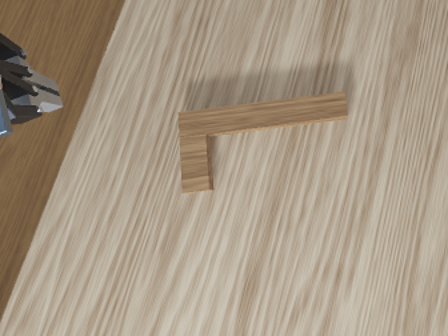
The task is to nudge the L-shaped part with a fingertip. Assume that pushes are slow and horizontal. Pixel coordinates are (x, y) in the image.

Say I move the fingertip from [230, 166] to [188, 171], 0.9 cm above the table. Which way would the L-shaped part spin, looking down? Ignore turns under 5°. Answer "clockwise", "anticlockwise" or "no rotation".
clockwise
